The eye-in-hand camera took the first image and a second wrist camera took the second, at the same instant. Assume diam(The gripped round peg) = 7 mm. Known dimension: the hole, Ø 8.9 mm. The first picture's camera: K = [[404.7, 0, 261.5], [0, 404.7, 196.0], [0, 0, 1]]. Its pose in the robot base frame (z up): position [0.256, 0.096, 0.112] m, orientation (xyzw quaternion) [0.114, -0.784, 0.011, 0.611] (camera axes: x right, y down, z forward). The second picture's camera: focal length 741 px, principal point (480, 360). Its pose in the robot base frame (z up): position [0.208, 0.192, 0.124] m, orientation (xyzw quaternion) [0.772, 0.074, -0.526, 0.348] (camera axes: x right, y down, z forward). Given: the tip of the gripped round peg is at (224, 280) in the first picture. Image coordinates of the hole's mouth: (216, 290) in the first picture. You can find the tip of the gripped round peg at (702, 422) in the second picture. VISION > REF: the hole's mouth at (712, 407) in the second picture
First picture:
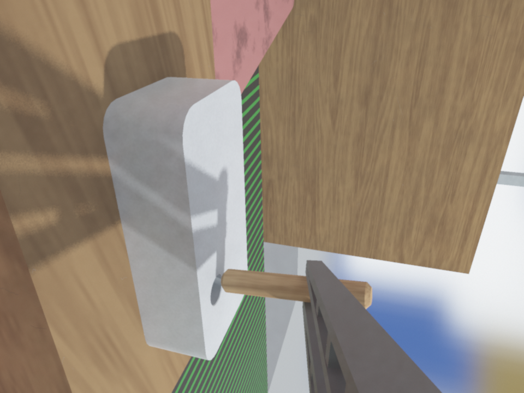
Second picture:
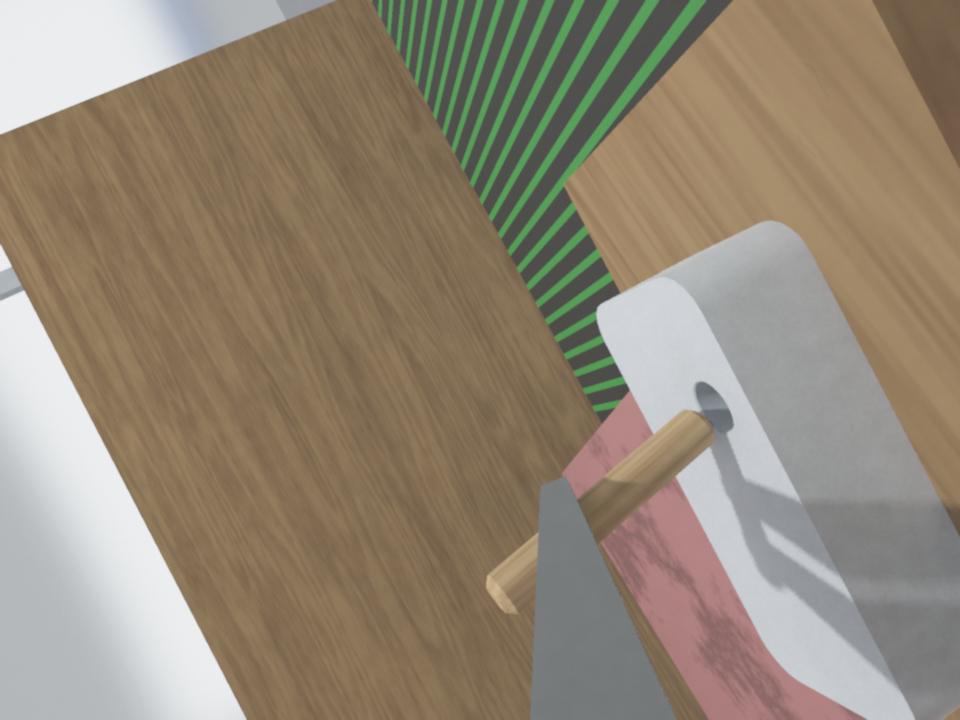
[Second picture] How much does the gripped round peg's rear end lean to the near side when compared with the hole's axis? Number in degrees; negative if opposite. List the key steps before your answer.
If it were straight, the gripped round peg would be seen about 66° from end-on
It's seen about 65° from end-on
Its rear end leans 66 - 65 = 1° to the near side, so its tip points to the far side
So: +1

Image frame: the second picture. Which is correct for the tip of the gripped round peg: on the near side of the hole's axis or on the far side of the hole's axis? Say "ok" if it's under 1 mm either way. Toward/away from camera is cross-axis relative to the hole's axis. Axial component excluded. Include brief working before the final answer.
The second picture: tip at (702, 422), hole at (712, 407)
The first picture: tip at (224, 280), hole at (216, 290)
Let g be the gap along the axis, d the offset away from the second picture's camera, and s the offset downward in the second picture
s ≈ 1.2 mm
In the second picture it looks 2.7 mm out along the axis: 0.91 g + 0.42 d = 2.7
In the first picture it looks -3.2 mm across the axis (down is positive): -0.84 d - 0.55 s = -3.2
Solving: g = 1.6 mm, d = 3.0 mm
So: far side

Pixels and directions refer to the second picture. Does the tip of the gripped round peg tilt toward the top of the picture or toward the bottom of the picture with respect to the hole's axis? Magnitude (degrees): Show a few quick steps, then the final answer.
Tip at (702, 422)
30 mm back along its center line: (561, 543)
If it were straight, that would be at (542, 517)
The difference has a component of 32.3 px toward the bottom of the picture
At about 6.89 px/mm, that's 32.3 / 6.89 = 4.7 mm
Its rear end leans asin(4.7 / 30) = 9° that way, so its tip points toward the top of the picture
So: 9° up
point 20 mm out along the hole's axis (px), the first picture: (282, 302)
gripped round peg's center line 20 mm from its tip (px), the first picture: (288, 287)
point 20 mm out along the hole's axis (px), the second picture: (606, 470)
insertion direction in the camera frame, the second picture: [0.86, -0.46, 0.20]
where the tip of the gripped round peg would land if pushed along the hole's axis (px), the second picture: (709, 418)
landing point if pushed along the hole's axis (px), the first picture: (219, 279)
